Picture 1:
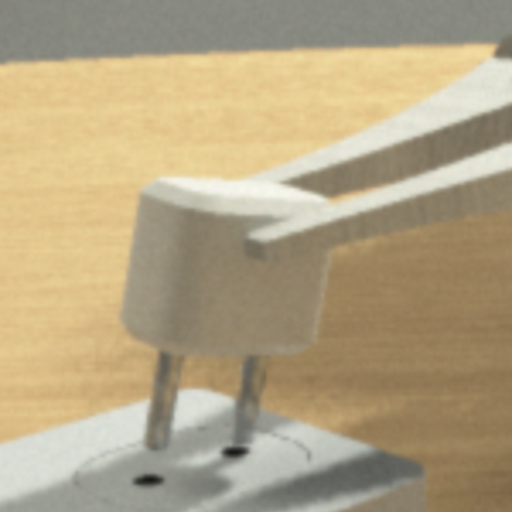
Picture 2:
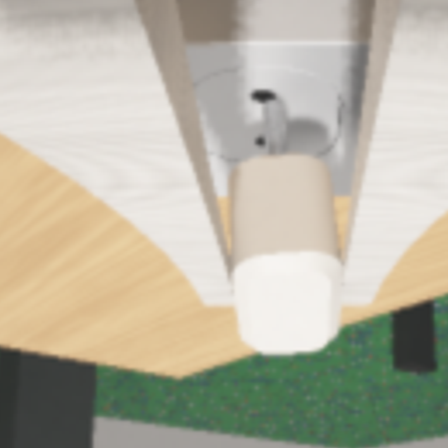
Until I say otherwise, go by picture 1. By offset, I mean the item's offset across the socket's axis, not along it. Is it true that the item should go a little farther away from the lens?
Yes

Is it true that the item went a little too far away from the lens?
No

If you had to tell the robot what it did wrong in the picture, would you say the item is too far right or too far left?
I'd say it's too far right.

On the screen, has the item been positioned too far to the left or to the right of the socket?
It has been positioned too far to the right.

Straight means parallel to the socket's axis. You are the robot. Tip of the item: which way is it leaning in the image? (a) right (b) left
b

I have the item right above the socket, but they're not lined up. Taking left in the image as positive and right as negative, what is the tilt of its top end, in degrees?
-12°

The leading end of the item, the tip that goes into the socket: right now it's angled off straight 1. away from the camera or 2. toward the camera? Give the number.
2

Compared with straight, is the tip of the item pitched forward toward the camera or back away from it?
The tip is pitched forward toward the camera.
